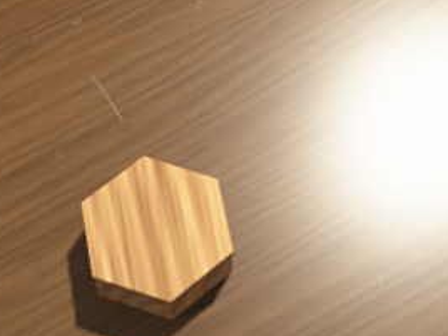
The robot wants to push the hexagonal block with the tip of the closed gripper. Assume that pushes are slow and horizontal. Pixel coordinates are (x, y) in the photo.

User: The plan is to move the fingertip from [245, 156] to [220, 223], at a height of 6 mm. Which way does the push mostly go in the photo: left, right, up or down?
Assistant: down

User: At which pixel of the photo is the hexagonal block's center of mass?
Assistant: [158, 237]

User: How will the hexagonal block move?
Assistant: It slides, and turns clockwise by about 20° (seen from above).
